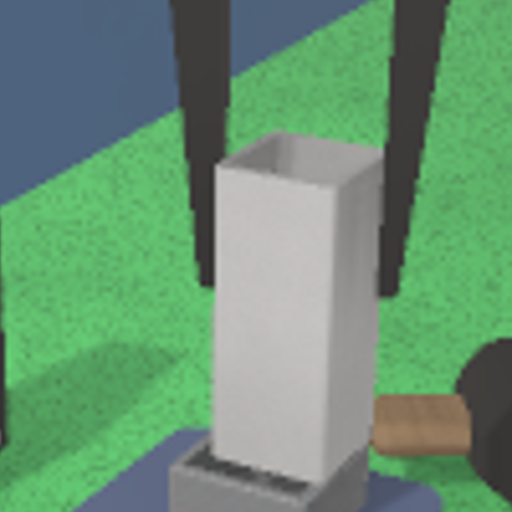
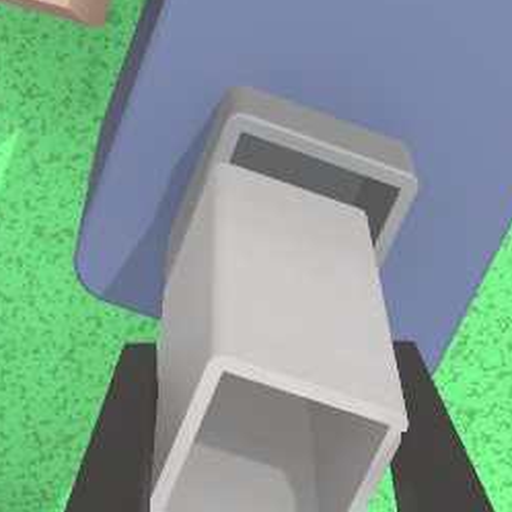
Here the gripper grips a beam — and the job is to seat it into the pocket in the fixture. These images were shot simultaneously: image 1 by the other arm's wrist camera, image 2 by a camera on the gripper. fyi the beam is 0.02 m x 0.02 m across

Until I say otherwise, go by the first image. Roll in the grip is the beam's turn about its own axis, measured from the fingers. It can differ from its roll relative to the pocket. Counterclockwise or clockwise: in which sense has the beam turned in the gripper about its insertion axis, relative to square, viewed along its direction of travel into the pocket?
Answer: Clockwise
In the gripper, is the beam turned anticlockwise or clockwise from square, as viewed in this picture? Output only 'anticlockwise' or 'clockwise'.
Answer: clockwise
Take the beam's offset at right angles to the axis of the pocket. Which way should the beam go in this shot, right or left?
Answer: It should go left.
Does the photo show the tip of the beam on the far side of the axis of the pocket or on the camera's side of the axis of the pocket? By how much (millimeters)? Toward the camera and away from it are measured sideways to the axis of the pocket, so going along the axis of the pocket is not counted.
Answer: 3 mm to the far side
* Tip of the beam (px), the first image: [292, 445]
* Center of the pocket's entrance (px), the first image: [270, 452]
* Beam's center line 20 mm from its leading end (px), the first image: [296, 331]
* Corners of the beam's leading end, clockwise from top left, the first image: [208, 455], [265, 407], [374, 434], [321, 485]
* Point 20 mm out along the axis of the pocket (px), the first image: [274, 338]
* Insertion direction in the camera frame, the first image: [0.00, 0.87, 0.49]
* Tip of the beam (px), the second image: [263, 256]
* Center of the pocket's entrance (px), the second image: [289, 234]
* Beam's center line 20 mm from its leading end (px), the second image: [267, 332]
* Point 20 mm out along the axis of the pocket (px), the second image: [296, 308]
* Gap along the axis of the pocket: 0 mm
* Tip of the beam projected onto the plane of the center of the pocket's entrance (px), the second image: [263, 256]
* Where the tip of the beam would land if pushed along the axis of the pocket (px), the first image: [292, 446]
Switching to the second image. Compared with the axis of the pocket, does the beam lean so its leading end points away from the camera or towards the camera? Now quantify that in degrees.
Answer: 0 degrees
